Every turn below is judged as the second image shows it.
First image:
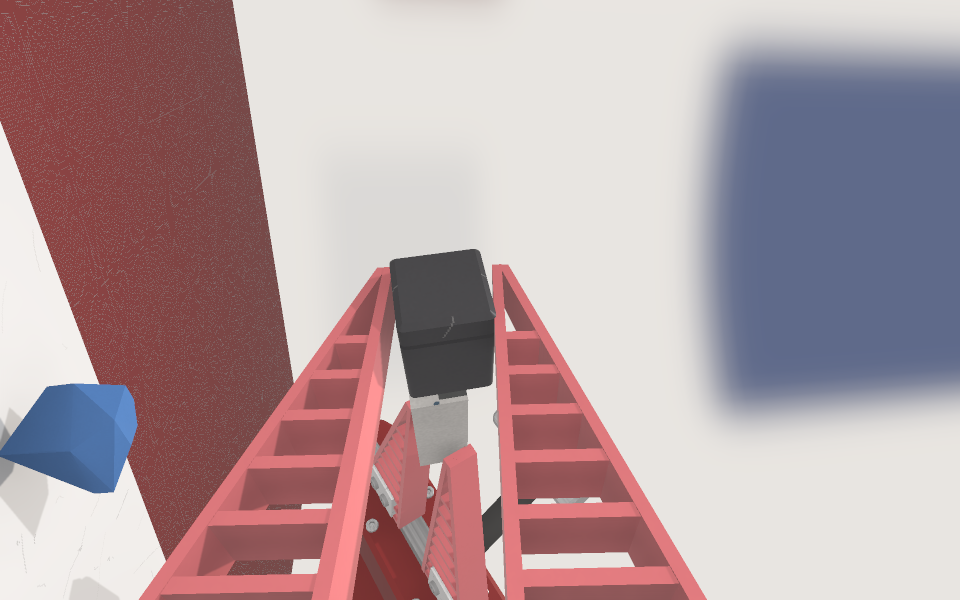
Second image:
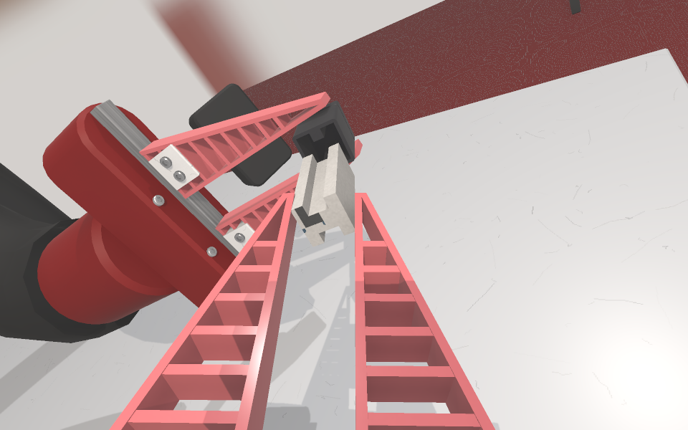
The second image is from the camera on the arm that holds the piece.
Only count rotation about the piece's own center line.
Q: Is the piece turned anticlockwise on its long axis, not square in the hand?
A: yes
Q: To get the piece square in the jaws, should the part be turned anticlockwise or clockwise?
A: clockwise
